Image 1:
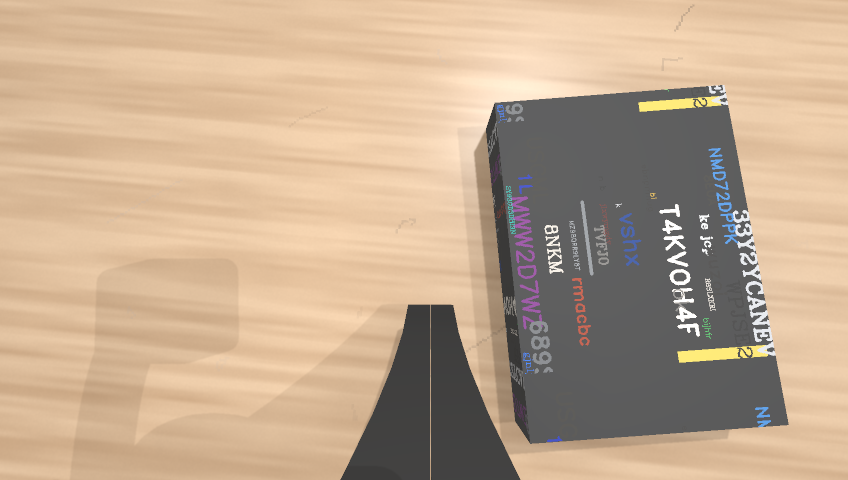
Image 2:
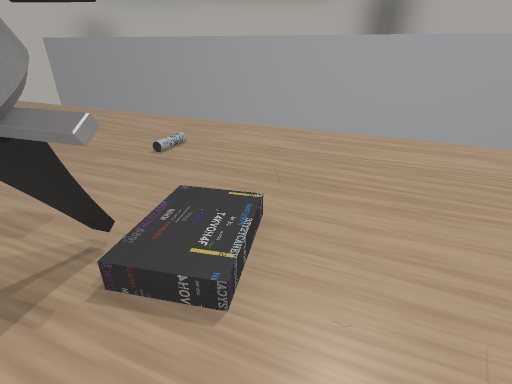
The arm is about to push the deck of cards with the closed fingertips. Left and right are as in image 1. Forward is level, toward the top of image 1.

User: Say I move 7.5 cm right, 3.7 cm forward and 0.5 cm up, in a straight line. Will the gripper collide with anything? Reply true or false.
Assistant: true

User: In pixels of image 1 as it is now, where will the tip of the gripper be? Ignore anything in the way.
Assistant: (708, 176)

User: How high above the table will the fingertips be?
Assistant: 1.9 cm

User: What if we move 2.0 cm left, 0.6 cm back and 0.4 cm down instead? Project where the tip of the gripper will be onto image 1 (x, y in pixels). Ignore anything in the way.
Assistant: (361, 333)

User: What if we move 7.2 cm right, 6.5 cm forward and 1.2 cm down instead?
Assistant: (655, 107)
